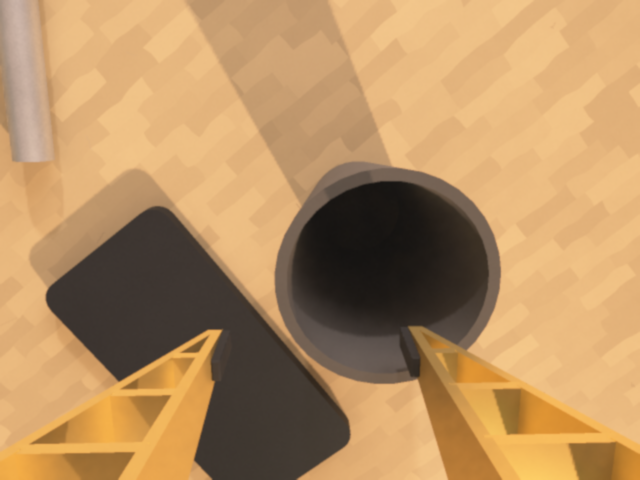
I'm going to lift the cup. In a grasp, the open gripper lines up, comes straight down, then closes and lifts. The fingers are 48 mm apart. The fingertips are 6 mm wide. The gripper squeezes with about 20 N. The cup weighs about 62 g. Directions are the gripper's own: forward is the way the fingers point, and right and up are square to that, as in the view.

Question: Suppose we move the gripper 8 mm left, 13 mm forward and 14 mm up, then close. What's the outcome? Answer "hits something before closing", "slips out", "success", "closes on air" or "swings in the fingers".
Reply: success

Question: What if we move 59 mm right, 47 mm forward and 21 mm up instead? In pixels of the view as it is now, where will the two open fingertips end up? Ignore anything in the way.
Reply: (409, 228) and (542, 226)
